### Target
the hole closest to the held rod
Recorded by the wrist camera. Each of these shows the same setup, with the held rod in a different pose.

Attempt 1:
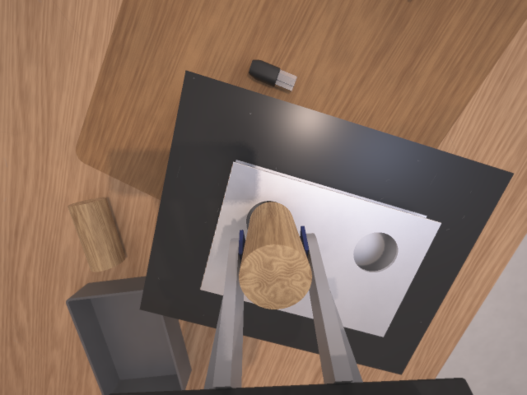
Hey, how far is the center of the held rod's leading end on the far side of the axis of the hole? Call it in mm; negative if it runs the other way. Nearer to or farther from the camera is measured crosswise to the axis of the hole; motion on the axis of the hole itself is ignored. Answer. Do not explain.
-0.7

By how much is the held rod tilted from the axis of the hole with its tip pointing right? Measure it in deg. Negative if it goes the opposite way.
0

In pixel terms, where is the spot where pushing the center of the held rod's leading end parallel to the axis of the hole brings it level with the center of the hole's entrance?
(271, 221)

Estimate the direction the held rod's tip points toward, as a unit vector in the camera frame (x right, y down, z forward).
[0.01, -0.24, 0.97]

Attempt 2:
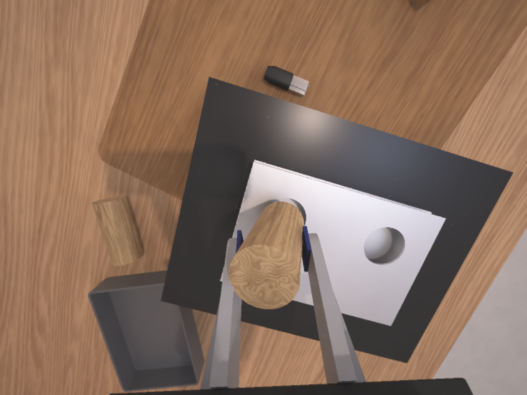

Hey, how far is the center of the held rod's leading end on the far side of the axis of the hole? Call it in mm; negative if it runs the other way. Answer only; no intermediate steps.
-3.2

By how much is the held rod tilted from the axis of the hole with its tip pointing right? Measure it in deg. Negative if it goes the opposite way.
10

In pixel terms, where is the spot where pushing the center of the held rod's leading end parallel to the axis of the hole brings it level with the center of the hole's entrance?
(280, 215)

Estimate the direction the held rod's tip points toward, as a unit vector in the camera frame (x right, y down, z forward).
[0.19, -0.25, 0.95]

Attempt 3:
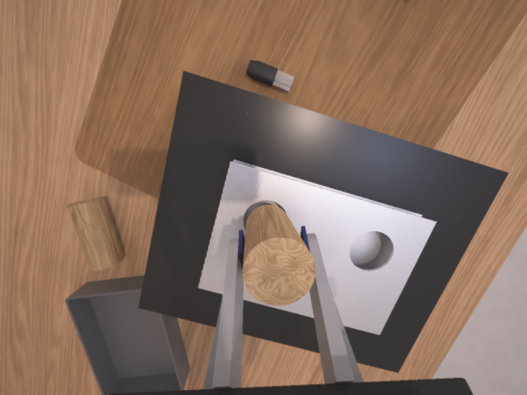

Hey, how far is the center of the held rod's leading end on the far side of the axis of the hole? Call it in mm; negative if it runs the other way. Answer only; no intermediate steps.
1.4

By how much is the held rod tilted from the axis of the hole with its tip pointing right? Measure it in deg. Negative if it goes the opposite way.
-4

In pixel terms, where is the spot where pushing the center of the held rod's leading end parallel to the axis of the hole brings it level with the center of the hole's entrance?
(268, 223)

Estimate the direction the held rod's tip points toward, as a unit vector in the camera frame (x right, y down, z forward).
[-0.05, -0.17, 0.98]

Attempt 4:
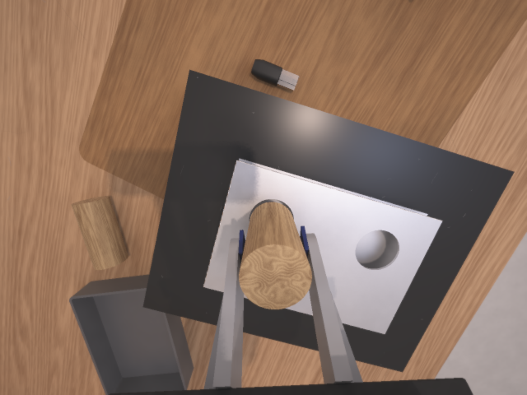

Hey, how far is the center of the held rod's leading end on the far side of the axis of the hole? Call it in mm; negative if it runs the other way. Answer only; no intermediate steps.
0.0

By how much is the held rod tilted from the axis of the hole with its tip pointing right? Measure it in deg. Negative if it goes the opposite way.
0

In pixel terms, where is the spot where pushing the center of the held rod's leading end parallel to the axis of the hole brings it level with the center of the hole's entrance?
(271, 220)

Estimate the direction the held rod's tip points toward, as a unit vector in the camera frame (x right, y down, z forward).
[0.01, -0.24, 0.97]

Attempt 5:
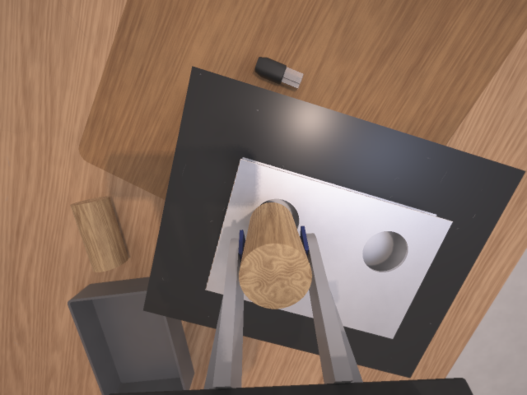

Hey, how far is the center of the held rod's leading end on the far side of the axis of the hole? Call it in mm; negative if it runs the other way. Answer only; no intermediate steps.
1.2

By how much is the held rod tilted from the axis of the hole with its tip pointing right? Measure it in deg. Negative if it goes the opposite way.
0

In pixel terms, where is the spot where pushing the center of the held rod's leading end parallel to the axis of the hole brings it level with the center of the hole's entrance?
(271, 223)

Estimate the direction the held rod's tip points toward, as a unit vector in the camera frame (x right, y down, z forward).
[0.01, -0.23, 0.97]

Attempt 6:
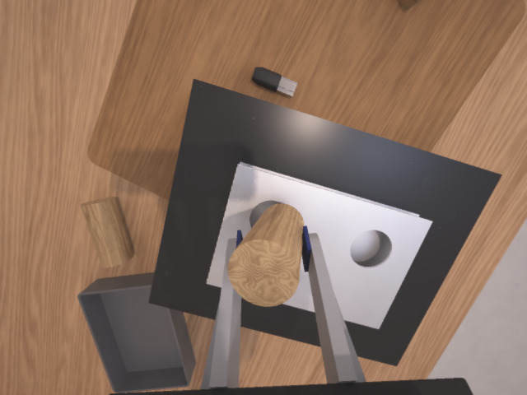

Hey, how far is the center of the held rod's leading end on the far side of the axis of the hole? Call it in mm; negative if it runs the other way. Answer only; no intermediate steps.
-1.5

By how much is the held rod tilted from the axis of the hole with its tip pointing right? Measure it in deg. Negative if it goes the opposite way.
10

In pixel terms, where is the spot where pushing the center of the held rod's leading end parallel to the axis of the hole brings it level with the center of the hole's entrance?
(280, 218)

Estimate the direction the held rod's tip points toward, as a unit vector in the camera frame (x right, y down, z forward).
[0.20, -0.20, 0.96]

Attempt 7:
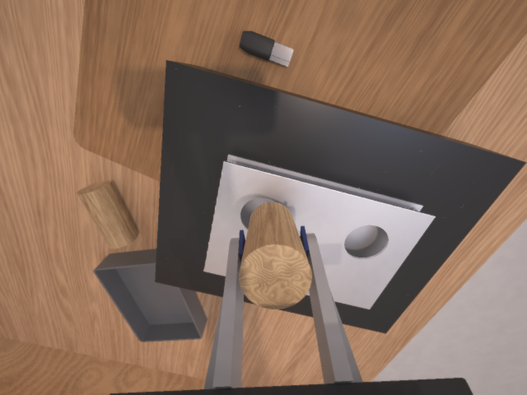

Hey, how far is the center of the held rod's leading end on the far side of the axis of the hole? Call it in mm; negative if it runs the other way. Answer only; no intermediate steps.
-1.6

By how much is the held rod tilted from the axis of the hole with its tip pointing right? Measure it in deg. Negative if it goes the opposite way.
-2

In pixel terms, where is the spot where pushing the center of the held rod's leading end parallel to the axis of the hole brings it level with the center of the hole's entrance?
(271, 216)

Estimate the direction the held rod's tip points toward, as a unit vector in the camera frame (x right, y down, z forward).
[0.01, -0.24, 0.97]

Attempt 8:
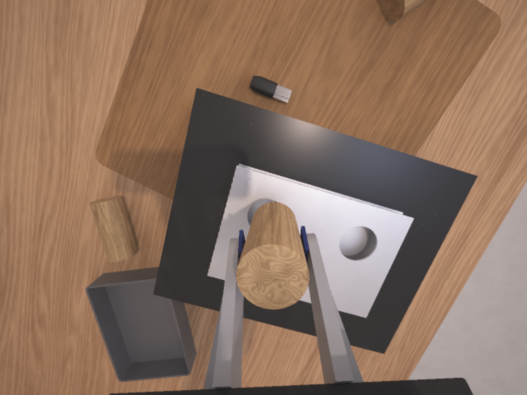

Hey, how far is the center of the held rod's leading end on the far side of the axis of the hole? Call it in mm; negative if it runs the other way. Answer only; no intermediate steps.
-6.0

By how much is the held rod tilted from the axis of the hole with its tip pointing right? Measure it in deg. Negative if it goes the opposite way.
3

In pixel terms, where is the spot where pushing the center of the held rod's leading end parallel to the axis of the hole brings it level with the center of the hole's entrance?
(272, 210)

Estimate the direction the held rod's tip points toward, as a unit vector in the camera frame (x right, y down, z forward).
[0.06, -0.24, 0.97]
